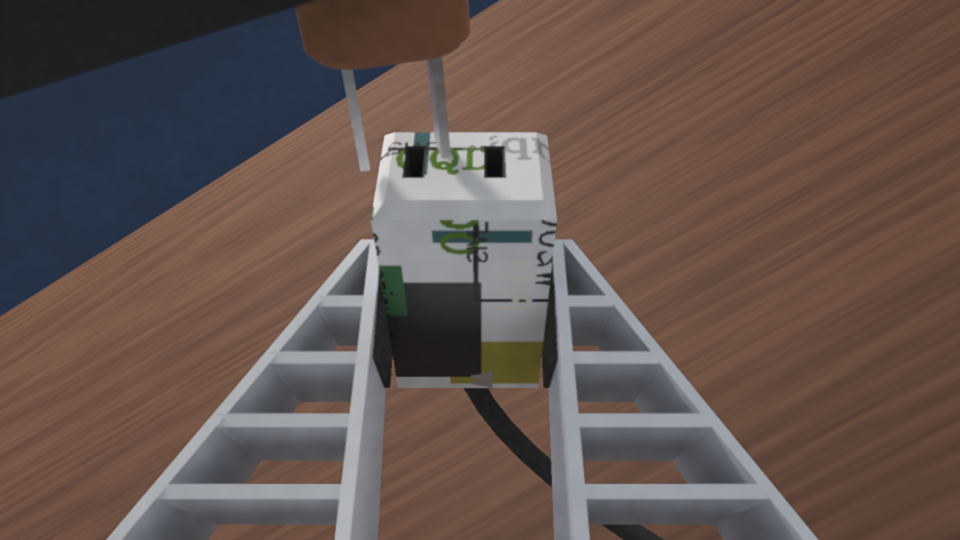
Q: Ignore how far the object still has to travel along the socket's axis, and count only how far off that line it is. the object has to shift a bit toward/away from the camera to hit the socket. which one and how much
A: toward, 1.2 mm

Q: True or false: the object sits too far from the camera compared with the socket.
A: True

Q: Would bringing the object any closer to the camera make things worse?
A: No

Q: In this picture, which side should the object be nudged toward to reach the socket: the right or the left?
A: It should be nudged toward the right.

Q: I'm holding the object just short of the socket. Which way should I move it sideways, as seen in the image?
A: Right.

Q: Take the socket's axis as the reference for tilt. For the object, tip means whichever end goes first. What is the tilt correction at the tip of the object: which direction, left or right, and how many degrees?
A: Left, 2°

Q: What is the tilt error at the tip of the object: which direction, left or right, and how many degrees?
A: Right, 2°

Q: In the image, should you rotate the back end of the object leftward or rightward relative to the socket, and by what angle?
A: Rightward, 2°

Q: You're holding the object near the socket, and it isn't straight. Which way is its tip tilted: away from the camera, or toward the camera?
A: toward

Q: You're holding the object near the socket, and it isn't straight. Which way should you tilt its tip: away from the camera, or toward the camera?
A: away

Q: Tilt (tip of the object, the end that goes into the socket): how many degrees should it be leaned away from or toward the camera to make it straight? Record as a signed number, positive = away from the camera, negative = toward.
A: 7°

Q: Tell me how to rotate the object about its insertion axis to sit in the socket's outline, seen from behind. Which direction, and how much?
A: Clockwise, 13 degrees

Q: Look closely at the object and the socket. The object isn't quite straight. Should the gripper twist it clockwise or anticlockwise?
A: clockwise

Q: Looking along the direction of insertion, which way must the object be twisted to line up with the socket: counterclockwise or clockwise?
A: clockwise
